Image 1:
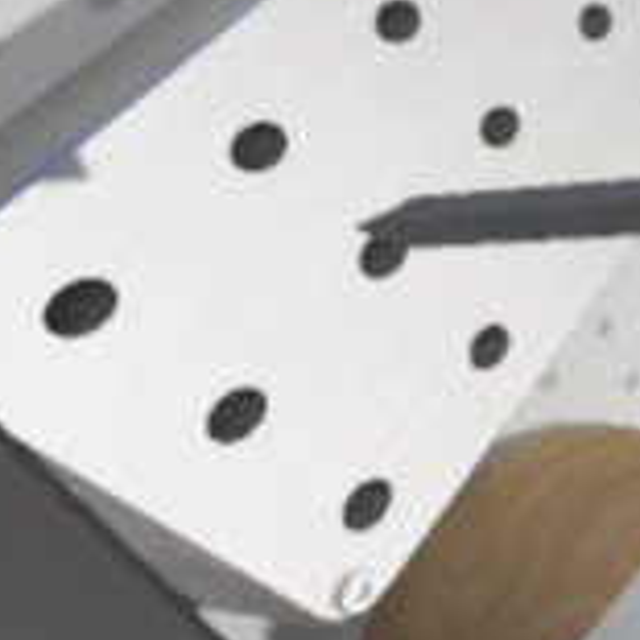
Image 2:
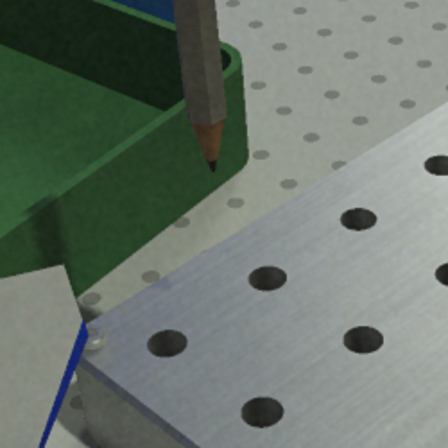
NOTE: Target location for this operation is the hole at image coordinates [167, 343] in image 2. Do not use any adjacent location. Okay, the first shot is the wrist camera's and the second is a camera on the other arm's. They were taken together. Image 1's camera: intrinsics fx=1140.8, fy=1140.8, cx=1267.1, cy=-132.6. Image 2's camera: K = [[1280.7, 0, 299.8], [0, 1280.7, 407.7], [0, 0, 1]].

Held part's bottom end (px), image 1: (356, 227)
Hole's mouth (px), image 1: (81, 307)
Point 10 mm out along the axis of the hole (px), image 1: (130, 308)
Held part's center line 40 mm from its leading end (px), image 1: (582, 211)
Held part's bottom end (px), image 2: (213, 171)
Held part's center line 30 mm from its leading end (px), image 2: (194, 11)
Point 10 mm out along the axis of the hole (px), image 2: (161, 303)
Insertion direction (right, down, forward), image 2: [0.03, 0.70, 0.71]
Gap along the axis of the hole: 0.0336 m
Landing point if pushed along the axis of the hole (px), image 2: (227, 314)
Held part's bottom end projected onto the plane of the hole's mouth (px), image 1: (190, 229)

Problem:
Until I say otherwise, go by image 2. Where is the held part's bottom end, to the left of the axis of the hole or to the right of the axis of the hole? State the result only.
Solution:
Right

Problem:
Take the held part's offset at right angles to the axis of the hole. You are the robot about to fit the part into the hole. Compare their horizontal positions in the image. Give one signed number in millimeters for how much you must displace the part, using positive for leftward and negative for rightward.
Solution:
+12.1 mm

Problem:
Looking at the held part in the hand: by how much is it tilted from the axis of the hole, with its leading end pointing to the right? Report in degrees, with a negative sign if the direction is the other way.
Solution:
0.7

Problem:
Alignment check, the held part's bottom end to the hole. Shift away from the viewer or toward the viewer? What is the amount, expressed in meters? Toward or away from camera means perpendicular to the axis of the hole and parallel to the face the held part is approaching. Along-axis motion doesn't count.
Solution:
Toward, 0.0064 m

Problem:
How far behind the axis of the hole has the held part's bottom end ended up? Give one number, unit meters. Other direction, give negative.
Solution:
0.0064

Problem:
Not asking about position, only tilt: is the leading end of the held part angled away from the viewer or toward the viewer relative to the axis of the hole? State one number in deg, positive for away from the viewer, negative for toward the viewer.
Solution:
-2.4

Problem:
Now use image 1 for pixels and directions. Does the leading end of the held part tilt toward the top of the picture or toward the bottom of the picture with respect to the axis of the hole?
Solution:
Down

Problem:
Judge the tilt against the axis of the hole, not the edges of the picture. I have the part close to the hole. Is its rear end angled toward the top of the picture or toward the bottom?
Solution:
Top
